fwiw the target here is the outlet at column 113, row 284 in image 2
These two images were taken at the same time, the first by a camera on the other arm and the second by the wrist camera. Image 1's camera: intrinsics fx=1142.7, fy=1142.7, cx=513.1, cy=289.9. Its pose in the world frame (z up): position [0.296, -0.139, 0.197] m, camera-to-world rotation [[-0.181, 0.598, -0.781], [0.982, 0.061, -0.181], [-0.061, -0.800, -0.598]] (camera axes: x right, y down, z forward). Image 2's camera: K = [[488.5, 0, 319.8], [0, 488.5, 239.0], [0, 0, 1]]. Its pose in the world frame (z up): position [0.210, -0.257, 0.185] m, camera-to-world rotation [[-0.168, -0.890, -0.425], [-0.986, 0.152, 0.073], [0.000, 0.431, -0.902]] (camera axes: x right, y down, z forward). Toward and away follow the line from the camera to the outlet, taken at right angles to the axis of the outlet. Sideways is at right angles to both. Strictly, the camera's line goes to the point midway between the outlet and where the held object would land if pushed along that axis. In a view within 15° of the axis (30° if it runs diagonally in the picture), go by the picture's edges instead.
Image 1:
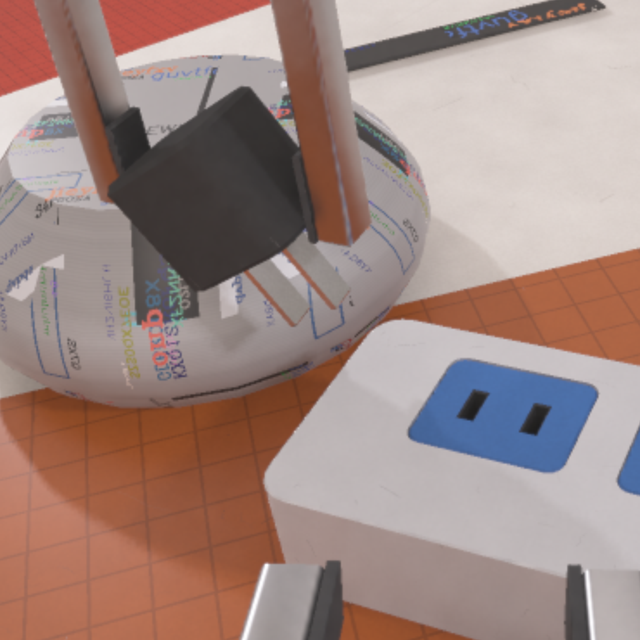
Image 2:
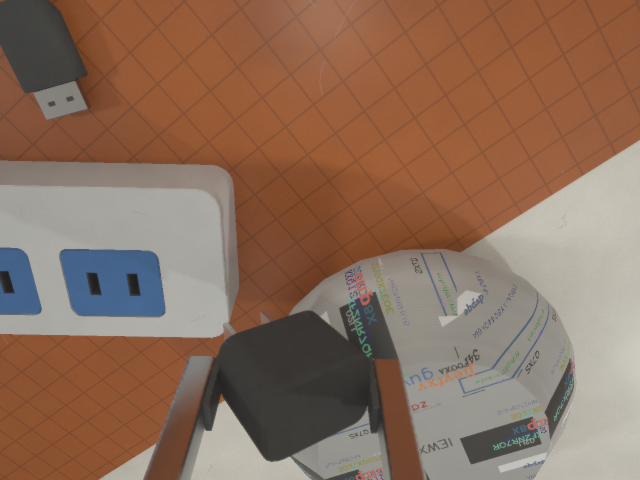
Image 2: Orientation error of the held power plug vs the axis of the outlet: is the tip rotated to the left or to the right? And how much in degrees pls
28° left

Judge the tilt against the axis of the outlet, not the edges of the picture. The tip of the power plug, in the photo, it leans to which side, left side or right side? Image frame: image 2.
left

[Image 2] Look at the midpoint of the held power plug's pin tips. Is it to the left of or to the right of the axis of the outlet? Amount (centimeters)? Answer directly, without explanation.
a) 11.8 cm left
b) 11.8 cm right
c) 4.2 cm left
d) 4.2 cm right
d

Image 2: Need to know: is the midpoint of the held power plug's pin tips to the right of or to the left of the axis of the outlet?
right

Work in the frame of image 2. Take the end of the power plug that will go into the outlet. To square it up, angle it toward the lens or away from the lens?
Toward the lens

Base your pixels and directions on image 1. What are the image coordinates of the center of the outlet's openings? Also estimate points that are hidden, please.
(504, 411)

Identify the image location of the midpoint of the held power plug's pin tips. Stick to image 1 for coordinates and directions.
(321, 309)

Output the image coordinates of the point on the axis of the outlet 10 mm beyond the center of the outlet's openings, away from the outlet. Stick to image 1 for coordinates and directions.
(500, 371)

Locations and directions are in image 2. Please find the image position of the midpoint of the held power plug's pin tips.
(244, 324)

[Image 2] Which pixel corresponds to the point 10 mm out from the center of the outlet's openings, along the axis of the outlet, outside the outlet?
(101, 301)

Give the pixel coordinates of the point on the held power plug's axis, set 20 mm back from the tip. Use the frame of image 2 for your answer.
(274, 358)

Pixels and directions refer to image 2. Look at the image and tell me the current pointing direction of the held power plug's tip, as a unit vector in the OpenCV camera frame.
[-0.55, -0.34, 0.77]

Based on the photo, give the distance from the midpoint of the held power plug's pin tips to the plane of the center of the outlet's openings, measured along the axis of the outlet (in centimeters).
0.8

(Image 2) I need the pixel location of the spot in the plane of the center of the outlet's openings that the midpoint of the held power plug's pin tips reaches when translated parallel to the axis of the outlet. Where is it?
(247, 309)

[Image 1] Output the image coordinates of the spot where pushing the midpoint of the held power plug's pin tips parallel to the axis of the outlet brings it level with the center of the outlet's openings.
(328, 341)

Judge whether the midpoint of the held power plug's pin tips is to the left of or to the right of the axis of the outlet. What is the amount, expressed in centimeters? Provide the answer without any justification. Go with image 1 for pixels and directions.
3.2 cm left

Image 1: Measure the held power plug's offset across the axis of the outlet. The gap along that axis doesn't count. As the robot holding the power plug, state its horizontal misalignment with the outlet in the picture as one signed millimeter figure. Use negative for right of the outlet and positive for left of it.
+32 mm

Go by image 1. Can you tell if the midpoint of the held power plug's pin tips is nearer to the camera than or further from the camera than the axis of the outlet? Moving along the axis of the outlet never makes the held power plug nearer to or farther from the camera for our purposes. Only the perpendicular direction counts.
further

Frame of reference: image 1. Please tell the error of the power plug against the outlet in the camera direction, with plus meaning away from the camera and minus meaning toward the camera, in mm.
+30 mm
